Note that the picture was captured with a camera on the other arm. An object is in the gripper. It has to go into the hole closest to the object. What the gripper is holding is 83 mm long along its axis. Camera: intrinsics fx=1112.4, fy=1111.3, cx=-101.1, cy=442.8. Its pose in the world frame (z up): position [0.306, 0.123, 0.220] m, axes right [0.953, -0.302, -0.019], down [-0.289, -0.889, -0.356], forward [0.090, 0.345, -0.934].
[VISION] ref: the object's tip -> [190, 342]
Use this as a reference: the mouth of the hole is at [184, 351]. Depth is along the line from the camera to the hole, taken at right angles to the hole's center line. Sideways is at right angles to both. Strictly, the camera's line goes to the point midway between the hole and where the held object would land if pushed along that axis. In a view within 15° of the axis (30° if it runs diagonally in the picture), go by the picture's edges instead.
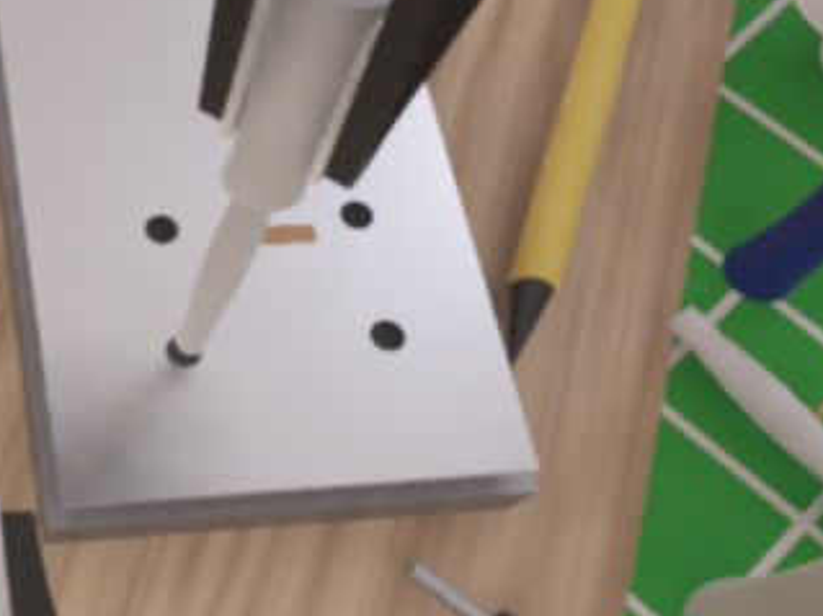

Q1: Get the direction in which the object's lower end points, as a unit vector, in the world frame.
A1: [-0.09, -0.14, -0.99]

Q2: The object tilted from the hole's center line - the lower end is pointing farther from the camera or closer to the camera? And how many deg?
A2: 9 deg closer

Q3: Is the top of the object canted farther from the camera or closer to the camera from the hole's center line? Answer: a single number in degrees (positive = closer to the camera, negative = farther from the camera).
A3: -9

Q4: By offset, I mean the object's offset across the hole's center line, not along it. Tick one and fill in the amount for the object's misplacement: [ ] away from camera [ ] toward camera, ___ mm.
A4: Toward camera, 1.2 mm

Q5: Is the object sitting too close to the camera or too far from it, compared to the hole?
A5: Too close

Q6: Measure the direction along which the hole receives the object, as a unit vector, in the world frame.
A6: [0.00, 0.00, -1.00]

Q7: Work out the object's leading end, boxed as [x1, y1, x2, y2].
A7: [175, 330, 205, 355]

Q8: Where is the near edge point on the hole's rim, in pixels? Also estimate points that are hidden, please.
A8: [177, 364]

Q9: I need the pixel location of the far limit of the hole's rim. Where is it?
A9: [190, 337]

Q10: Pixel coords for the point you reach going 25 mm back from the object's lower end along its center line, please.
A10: [227, 259]

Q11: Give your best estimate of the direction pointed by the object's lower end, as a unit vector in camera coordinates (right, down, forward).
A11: [-0.03, 0.50, 0.87]

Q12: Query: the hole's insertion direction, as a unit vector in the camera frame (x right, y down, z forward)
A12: [0.02, 0.36, 0.93]

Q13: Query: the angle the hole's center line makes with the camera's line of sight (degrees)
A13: 29

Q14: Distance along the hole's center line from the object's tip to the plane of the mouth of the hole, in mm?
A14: 6.4 mm

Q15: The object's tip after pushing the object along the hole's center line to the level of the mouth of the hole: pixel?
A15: [183, 356]
